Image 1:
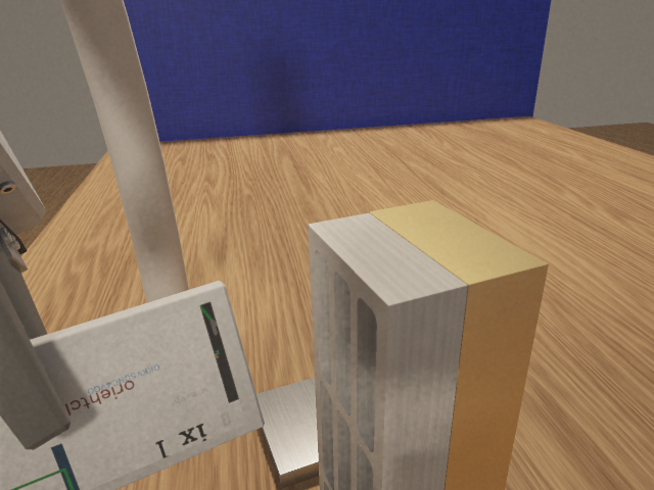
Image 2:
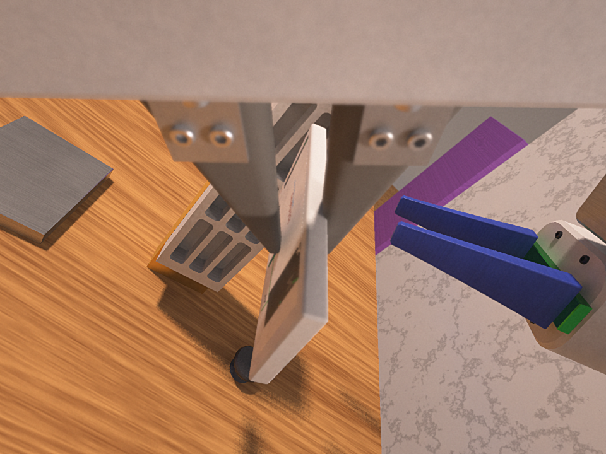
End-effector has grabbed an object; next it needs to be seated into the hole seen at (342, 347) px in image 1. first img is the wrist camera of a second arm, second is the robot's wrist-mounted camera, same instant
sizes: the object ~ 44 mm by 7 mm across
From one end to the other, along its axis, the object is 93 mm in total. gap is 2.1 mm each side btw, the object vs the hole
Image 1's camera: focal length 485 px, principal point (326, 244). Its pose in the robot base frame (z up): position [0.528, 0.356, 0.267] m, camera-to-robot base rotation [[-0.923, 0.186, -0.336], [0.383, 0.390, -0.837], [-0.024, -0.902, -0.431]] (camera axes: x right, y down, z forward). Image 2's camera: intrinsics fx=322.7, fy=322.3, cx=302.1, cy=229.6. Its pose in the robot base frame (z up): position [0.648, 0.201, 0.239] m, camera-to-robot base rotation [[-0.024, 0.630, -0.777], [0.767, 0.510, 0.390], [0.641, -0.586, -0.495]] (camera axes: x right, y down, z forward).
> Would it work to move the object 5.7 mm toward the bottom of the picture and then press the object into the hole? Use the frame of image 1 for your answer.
No. Tilt the object's back end 6° toward the top of the picture, pivoting on its tip. Turn it 17° clockwise, as seen from its back end. Then make that move, and push it straight in.

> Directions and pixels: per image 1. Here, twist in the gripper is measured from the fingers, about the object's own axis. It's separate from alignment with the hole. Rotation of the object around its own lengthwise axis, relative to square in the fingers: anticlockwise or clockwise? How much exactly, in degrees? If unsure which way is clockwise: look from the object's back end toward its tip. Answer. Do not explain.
22° clockwise

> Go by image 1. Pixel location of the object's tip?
(243, 353)

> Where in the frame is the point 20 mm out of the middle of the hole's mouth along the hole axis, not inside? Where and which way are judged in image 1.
(278, 365)

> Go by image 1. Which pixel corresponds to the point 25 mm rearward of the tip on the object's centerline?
(154, 387)

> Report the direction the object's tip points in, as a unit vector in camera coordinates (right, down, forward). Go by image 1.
[0.90, -0.28, 0.33]

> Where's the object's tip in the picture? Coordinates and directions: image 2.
(300, 164)

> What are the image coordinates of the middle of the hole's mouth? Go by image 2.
(303, 149)

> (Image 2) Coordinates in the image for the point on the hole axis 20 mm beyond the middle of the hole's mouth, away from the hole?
(303, 166)

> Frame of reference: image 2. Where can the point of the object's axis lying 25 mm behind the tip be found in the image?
(297, 197)

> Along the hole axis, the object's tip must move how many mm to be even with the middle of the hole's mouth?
28.8 mm

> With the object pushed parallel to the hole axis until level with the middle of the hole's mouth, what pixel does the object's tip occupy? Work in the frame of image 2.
(301, 140)

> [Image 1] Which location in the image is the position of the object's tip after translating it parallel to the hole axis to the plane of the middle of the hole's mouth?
(336, 329)
